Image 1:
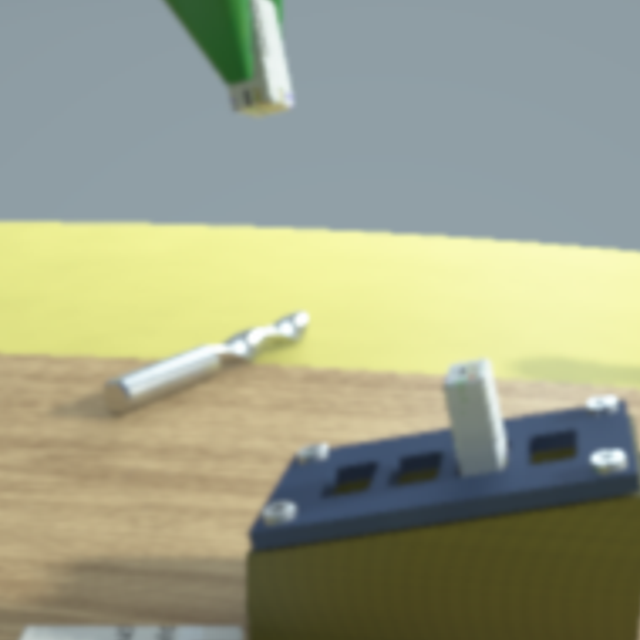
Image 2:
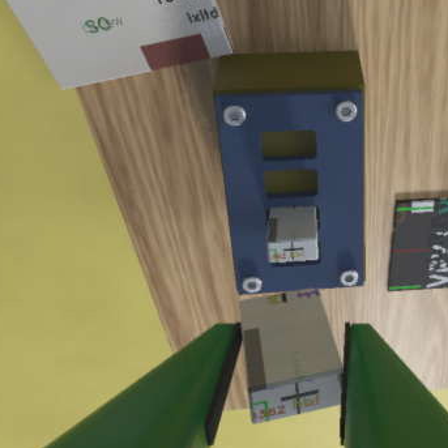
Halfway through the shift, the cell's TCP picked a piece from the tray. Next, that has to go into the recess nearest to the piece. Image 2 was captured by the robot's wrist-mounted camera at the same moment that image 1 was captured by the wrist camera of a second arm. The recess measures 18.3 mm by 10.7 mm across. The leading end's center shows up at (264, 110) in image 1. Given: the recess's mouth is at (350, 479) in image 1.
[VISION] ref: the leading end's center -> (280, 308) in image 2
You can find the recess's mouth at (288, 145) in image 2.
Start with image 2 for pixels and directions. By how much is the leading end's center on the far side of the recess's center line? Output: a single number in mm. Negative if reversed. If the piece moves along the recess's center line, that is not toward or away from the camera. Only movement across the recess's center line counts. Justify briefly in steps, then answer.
Image 2: leading end at (280, 308), recess at (288, 145)
Image 1: leading end at (264, 110), recess at (350, 479)
Let g be the gap along the axis, d the offset away from image 2's camera, and s the offset to the right in image 2
s ≈ -0.2 mm
In image 2 it looks 33.1 mm out along the axis: 0.41 g + 0.91 d = 33.1
In image 1 it looks 74.0 mm out along the axis: 0.95 g - 0.11 d + 0.3 s = 74.0
Solving: g = 78.1 mm, d = 1.2 mm
So: +1.2
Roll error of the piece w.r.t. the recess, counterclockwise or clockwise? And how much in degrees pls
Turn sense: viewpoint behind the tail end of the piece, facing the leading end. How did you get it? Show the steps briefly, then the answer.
Across its leading end, its midline runs from (243, 314) to (316, 301)
Matched to the recess, that would run from (243, 314) to (316, 301)
So it's rolled about 0°
So: 0°
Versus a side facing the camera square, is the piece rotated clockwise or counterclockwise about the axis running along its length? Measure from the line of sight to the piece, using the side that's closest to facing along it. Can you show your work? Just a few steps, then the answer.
Across its leading end, its midline runs from (243, 314) to (316, 301)
Square to the camera, that would run from (244, 317) to (316, 299)
So it's rolled about 5° clockwise
So: clockwise
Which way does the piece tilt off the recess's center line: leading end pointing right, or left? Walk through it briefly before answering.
Leading end at (280, 308)
20 mm back along its center line: (295, 384)
If it were straight, that would be at (277, 387)
The difference has a component of 18.4 px right
At about 5.88 px/mm, that's 18.4 / 5.88 = 3.1 mm
Its tail end leans asin(3.1 / 20) = 9° that way, so its leading end points left
So: left
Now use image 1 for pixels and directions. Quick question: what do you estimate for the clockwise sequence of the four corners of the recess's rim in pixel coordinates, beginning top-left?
(333, 467), (380, 460), (368, 491), (317, 499)
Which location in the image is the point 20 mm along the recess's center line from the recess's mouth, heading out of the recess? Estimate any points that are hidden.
(328, 389)
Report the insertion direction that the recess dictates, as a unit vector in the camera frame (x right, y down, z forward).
[0.22, 0.91, 0.36]
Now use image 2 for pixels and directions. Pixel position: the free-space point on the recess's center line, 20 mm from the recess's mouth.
(287, 173)
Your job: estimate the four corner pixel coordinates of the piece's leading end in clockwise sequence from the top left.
(241, 300), (315, 287), (317, 315), (245, 329)
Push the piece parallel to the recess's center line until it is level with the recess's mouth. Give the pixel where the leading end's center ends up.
(287, 148)
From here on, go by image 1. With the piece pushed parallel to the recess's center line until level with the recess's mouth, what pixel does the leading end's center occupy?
(353, 479)
